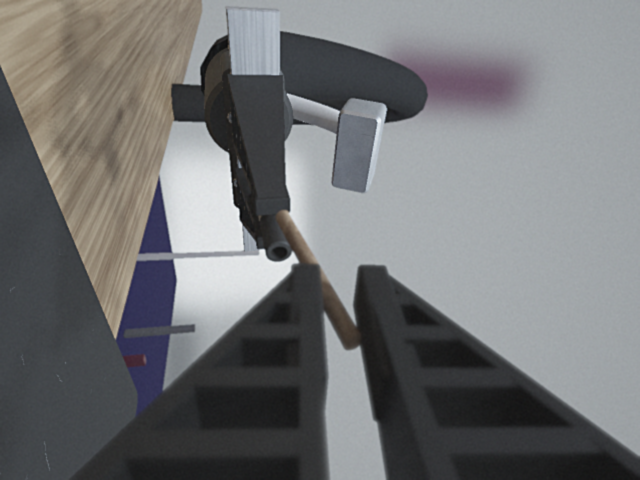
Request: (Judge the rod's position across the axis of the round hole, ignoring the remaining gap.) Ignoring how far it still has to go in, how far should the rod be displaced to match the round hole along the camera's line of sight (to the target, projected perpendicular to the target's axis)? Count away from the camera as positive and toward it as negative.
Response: +15.0 mm
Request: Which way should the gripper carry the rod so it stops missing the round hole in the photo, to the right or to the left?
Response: It should carry it to the left.
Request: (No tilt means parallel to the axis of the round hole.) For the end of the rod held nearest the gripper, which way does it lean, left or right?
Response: right
